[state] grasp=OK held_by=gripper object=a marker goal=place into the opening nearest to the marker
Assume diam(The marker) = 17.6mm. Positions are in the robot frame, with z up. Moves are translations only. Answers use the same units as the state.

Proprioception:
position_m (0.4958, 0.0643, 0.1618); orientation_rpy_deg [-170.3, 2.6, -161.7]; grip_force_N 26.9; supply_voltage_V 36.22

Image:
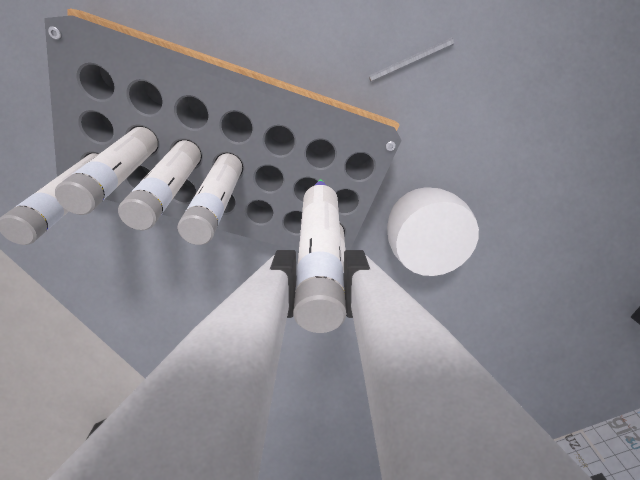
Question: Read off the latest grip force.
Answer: 26.9 N
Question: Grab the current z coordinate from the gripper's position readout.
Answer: 0.1618
